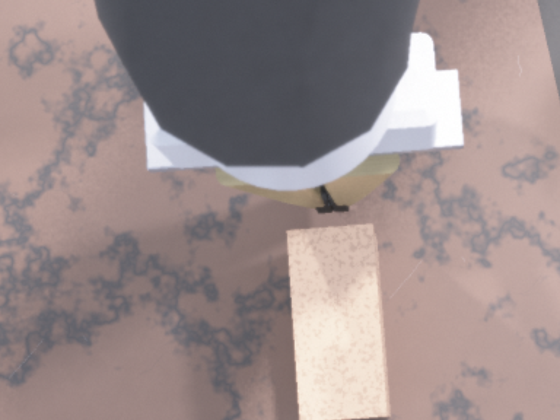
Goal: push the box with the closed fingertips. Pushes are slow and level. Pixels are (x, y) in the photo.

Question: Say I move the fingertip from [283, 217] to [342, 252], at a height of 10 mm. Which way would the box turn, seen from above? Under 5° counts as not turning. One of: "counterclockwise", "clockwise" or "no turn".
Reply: clockwise
